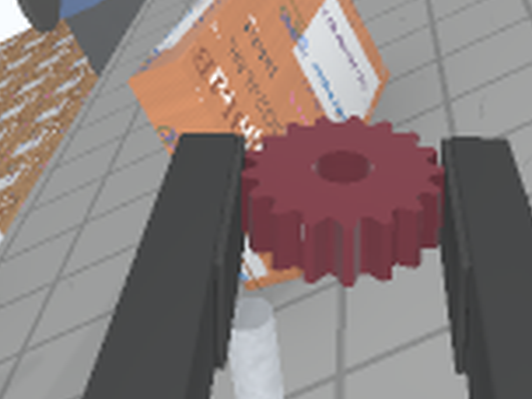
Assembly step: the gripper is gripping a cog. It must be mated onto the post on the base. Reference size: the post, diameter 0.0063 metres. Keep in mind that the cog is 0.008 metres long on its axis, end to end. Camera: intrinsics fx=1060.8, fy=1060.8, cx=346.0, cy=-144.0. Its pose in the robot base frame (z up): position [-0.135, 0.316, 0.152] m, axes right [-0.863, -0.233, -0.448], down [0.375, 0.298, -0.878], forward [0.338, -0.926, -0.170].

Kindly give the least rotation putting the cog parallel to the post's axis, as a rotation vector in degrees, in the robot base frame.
[-2, 5, -1]

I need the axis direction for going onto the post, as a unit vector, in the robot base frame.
[0.38, 0.00, -0.93]

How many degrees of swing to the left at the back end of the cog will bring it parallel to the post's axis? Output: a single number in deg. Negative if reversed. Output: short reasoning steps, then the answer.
Leading end at (342, 220)
10 mm back along its center line: (343, 152)
If it were straight, that would be at (335, 153)
The difference has a component of 8.0 px to the right
At about 7.87 px/mm, that's 8.0 / 7.87 = 1.0 mm
Its back end leans asin(1.0 / 10) = 6° that way, so its leading end points to the left
Answer: 6

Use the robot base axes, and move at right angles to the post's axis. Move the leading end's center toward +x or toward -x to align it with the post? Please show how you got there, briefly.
Move to the right ≈ -13.4 mm, along [-0.87, -0.35, -0.36]
Move further from the camera ≈ -2.4 mm, along [0.33, -0.94, 0.13]
x: -13.4 × -0.87 + -2.4 × 0.33 = 10.9 mm
Answer: +x

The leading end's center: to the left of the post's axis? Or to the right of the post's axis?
right

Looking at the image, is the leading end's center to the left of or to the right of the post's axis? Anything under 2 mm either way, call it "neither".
right

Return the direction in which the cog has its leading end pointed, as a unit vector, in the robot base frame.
[0.46, 0.04, -0.88]

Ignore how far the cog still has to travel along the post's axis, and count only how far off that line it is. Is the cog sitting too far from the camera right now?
Yes

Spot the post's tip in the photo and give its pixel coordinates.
(248, 313)

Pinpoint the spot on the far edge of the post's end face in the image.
(247, 297)

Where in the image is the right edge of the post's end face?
(272, 309)

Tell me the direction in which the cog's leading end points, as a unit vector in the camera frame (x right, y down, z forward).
[-0.01, 0.96, 0.27]

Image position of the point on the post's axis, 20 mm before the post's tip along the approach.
(230, 179)

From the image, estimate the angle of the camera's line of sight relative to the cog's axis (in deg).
55°

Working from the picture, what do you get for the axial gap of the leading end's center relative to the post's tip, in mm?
10.0 mm

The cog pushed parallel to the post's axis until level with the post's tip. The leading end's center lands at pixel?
(348, 285)

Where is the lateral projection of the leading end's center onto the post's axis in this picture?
(239, 248)
